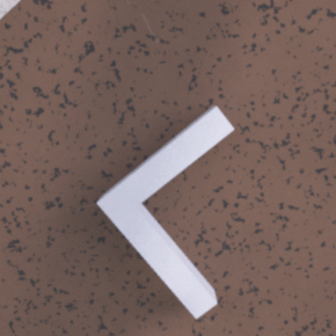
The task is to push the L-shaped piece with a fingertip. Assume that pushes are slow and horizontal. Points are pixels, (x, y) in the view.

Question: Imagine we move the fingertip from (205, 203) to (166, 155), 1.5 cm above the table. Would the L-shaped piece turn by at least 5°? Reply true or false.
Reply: true
